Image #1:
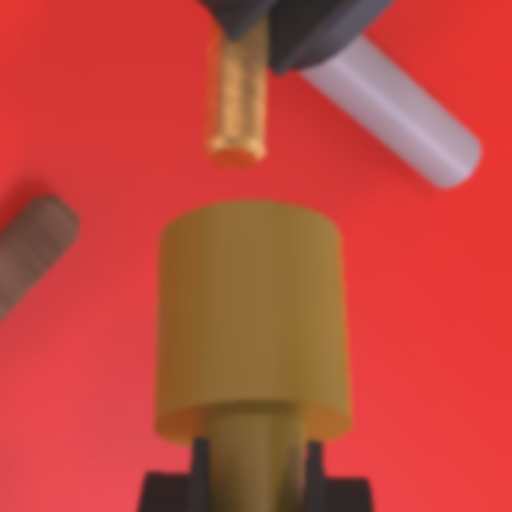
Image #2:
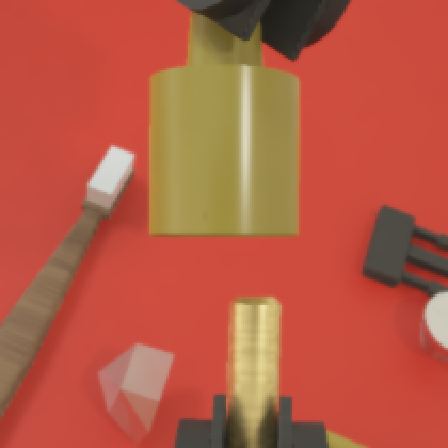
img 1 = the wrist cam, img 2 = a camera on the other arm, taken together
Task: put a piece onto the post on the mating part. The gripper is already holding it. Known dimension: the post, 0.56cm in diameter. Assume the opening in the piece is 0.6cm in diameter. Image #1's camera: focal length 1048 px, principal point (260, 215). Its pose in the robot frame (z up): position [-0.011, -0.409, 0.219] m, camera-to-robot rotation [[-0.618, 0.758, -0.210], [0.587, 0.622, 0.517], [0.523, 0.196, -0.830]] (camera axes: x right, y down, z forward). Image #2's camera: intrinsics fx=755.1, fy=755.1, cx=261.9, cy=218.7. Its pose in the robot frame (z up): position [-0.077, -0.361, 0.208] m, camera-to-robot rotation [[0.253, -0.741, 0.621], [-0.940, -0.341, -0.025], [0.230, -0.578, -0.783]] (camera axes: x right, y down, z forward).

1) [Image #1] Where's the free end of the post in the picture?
(233, 158)

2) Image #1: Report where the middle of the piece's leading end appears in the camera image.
(249, 240)

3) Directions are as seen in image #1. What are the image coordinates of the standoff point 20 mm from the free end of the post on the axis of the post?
(224, 374)

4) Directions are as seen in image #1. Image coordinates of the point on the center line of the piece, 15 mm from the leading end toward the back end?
(252, 403)

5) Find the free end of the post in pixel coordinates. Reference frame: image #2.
(255, 296)

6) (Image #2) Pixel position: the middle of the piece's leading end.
(224, 236)

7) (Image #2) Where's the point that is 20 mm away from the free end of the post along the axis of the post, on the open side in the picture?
(260, 114)

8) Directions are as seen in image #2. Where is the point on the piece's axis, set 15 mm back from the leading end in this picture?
(225, 100)

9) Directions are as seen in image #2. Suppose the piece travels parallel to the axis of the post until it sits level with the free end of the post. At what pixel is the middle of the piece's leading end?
(222, 295)

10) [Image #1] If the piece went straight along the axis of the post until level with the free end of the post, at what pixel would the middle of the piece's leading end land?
(251, 176)

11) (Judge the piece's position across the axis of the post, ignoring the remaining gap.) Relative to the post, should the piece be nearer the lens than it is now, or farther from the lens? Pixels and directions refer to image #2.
Nearer

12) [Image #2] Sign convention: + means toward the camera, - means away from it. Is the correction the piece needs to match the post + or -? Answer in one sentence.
The correction is +.

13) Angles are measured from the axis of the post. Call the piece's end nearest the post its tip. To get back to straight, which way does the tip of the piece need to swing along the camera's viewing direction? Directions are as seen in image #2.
Toward the camera

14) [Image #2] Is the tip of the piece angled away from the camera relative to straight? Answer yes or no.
yes

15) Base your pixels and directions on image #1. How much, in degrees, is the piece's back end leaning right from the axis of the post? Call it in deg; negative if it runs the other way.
+3

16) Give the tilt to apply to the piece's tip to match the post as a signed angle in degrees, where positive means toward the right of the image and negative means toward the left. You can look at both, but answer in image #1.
+3°
